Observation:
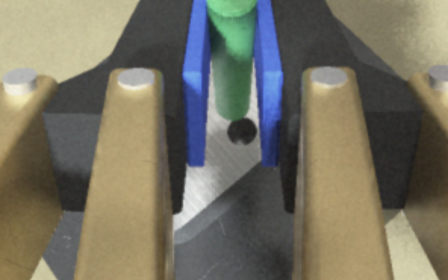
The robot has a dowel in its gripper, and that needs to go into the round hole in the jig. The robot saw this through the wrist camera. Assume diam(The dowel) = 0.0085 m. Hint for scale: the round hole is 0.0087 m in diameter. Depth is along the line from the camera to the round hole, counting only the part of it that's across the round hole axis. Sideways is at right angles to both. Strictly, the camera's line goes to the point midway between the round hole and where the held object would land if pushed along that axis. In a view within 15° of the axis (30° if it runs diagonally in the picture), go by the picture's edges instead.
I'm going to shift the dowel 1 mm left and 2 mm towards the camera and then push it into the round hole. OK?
No. That move goes the wrong way. Tilt the dowel's rear end 8° left and 3° away from the camera, pivoting on its tip. Shift the dowel 1 mm left and 2 mm away from the camera. Then guide it straight in.
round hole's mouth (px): [242, 131]
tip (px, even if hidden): [232, 105]
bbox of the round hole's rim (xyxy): [227, 117, 257, 145]
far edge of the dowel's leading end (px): [227, 91]
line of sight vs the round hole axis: 19°
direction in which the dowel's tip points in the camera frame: [0.00, 0.45, 0.89]
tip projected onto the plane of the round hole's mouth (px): [246, 136]
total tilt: 8°
